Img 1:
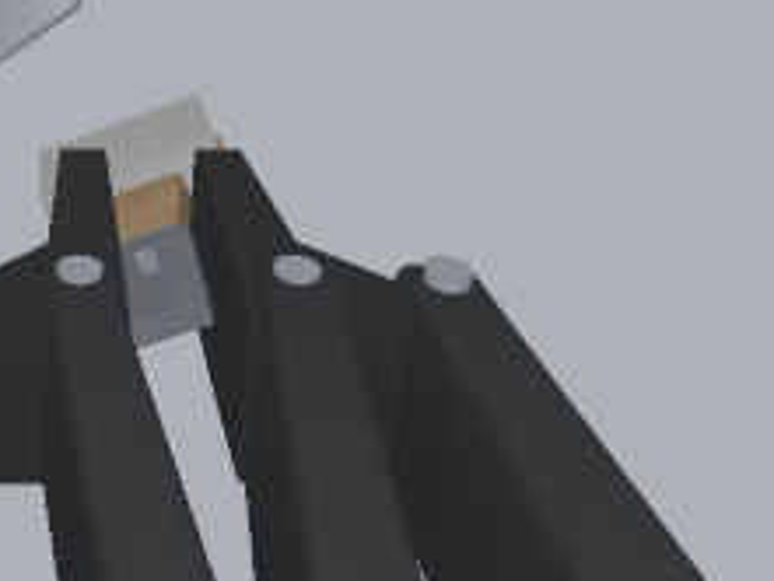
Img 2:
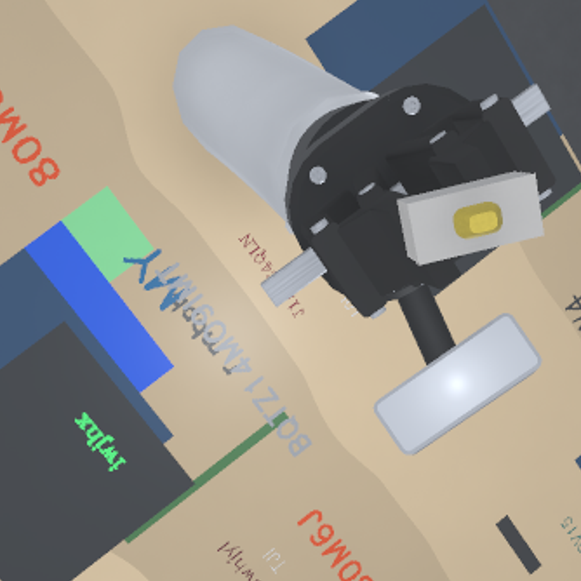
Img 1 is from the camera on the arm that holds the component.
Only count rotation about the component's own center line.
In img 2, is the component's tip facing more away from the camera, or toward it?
Toward

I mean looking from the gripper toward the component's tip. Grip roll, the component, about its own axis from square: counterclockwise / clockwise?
Counterclockwise

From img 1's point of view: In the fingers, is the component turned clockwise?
No

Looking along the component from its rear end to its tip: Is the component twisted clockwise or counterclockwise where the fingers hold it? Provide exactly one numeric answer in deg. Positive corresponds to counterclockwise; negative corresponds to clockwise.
22

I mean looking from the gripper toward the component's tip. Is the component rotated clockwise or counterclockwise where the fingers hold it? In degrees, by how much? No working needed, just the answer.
22° counterclockwise
